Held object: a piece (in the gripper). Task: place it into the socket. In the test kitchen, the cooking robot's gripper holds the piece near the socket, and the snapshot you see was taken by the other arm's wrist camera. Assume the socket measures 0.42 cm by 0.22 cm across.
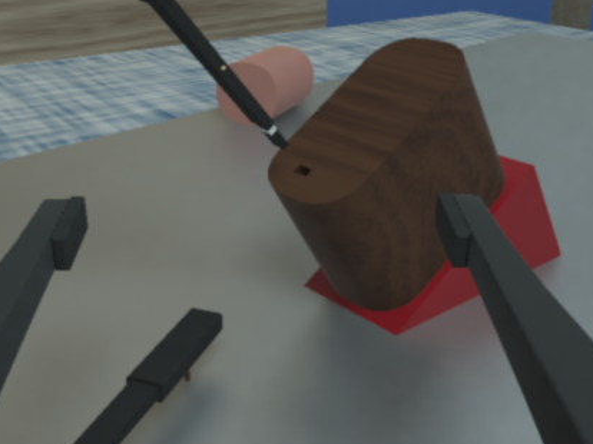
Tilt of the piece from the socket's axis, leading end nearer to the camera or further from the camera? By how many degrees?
Further, 4°
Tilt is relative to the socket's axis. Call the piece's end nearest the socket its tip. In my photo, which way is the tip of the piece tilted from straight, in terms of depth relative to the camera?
Away from the camera
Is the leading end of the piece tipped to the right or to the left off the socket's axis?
Right
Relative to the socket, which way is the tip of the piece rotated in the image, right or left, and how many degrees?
Right, 8 degrees
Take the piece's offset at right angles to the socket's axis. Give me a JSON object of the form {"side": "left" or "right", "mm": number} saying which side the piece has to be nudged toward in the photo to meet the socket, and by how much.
{"side": "right", "mm": 1.1}
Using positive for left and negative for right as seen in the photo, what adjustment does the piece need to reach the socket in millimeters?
-1.1 mm
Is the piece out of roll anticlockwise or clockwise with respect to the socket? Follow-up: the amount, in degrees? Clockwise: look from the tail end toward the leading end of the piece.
Unclear from this view: probably between 30° clockwise and 1° anticlockwise. I'd look again from closer, or from another side.
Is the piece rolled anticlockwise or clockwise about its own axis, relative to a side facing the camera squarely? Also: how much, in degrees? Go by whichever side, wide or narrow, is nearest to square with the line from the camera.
Can't tell exactly from this view: somewhere between 9° clockwise and 23° anticlockwise. I'd look again from closer, or from another side.
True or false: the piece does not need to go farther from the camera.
True
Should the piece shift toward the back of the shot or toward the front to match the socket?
Toward the front
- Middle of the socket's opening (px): (302, 170)
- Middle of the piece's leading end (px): (281, 144)
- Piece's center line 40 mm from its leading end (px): (169, 11)
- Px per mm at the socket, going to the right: 4.7
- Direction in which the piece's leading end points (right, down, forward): [0.52, 0.55, 0.65]
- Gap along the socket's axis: 7.6 mm
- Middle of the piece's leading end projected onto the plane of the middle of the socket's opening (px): (295, 169)
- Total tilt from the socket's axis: 9°
